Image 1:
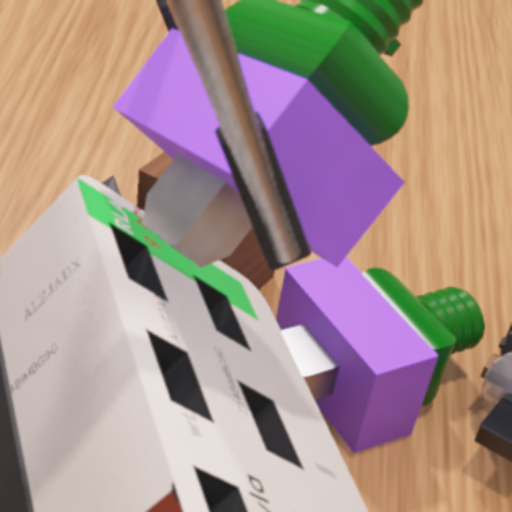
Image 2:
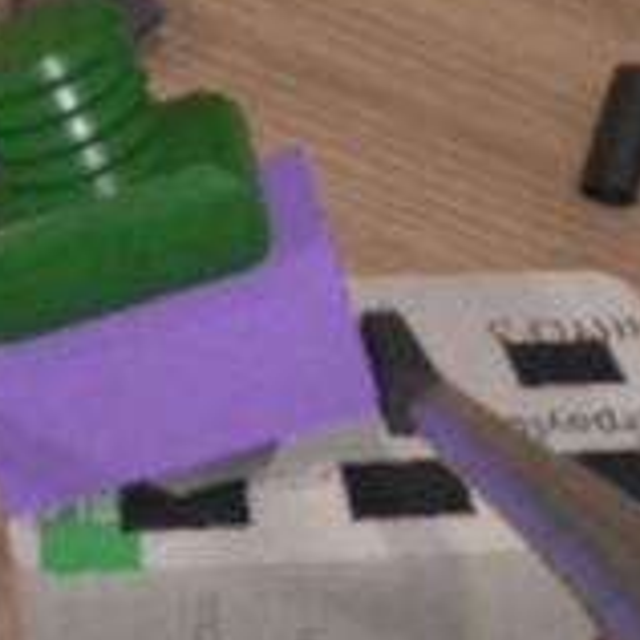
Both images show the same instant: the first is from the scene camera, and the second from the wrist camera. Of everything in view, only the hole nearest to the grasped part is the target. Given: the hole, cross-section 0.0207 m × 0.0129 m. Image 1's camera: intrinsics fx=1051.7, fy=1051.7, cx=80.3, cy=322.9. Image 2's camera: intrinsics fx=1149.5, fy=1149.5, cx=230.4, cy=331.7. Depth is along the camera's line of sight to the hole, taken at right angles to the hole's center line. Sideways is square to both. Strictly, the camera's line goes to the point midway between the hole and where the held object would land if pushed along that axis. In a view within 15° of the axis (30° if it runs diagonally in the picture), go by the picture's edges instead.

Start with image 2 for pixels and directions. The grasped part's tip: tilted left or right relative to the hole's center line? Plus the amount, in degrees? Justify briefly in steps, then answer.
Tip at (221,460)
50 mm back along its center line: (101,195)
If it were straight, that would be at (237,189)
The difference has a component of 137.3 px left
At about 7.86 px/mm, that's 137.3 / 7.86 = 17.5 mm
Its rear end leans asin(17.5 / 50) = 20° that way, so its tip points right
So: 20° right
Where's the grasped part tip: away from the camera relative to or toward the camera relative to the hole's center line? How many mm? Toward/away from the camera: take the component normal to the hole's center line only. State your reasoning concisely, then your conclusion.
Image 2: tip at (221,460), hole at (184,499)
Image 1: tip at (171,245), hole at (138,261)
Let g be the gap along the axis, d the offset away from image 2's camera, and s the offset to the right in image 2
s ≈ 5.6 mm
In image 2 it looks 6.0 mm out along the axis: 0.66 g + 0.75 d - 0.02 s = 6.0
In image 1 it looks 7.5 mm out along the axis: 0.94 g + 0.17 d - 0.29 s = 7.5
Solving: g = 9.8 mm, d = -0.5 mm
So: 0.5 mm toward
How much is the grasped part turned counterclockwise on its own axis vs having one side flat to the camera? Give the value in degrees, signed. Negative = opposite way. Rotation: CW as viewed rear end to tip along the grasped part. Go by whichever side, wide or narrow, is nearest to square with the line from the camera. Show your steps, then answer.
Across its tip, its midline runs from (176,474) to (266,447)
Square to the camera, that would run from (178,480) to (264,441)
So it's rolled about 12° clockwise
So: -12
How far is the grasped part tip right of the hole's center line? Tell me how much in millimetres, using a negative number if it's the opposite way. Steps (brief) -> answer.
Tip at (221,460), hole at (184,499)
Gap along the axis ≈ 9.7 mm
Pushed straight in, it lands at (219,502)
Its miss has a component of 34.9 px right
Scale that way ≈ 6.25 px/mm
Offset = 34.9 / 6.25 = 5.6 mm
So: 5.6
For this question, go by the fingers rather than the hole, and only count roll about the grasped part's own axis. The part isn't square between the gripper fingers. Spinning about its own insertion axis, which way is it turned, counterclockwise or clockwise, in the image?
counterclockwise
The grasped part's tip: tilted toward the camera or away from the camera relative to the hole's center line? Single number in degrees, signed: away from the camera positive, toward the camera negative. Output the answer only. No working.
-2
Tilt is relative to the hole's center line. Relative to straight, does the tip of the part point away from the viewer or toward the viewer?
toward
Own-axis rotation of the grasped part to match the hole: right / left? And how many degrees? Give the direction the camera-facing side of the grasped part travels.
1° right
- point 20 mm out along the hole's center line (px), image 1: (200,200)
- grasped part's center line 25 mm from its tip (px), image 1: (242,152)
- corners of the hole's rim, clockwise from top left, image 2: (117,472), (243,466), (253,527), (120,534)
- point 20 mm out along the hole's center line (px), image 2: (186,410)
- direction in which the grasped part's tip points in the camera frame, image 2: [0.31, 0.75, 0.59]
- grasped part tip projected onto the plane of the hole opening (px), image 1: (140,275)
